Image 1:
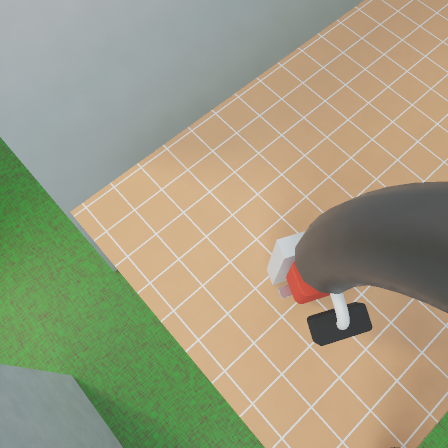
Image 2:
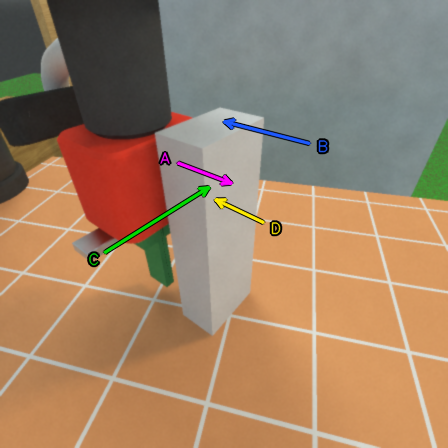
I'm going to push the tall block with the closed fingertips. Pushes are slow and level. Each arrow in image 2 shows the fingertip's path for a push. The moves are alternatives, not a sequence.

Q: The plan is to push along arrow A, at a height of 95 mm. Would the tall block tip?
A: Yes

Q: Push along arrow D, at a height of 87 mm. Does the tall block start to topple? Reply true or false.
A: true
